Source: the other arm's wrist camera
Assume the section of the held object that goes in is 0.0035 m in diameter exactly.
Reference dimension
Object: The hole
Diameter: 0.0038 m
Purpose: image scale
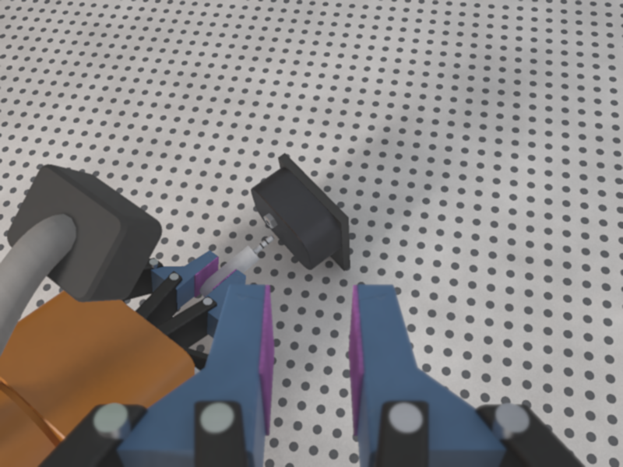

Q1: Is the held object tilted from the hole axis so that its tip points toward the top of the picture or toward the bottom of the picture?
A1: up

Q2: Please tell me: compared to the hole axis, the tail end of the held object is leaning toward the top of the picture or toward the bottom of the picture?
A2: down

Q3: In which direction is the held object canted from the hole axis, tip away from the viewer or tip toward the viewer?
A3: toward

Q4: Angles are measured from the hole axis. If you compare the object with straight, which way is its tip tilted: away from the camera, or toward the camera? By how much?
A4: Toward the camera, 7.6 degrees

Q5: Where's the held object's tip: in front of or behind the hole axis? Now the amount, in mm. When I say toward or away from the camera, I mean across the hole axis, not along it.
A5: Unclear from this view: probably between 7.0 mm in front and 6.0 mm behind. I'd look again from closer, or from another side.

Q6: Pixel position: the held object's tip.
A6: (272, 236)

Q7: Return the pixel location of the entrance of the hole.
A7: (268, 222)

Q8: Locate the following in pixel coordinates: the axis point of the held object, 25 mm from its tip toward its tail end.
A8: (238, 264)

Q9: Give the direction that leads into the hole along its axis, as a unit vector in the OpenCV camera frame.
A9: [0.78, -0.58, 0.24]

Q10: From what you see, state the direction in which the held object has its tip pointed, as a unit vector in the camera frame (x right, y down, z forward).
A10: [0.76, -0.64, 0.11]

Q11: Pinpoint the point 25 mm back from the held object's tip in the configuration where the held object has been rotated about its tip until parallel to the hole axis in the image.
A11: (237, 262)

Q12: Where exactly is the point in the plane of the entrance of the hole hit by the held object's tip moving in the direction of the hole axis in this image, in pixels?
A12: (277, 233)
